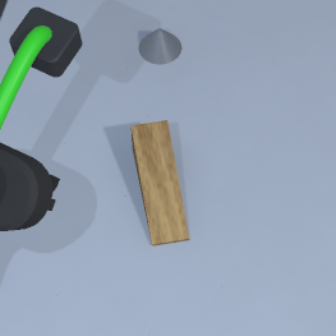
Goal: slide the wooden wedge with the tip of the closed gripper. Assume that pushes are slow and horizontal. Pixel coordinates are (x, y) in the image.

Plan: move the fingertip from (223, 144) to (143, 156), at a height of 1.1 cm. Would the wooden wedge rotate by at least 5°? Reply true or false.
true
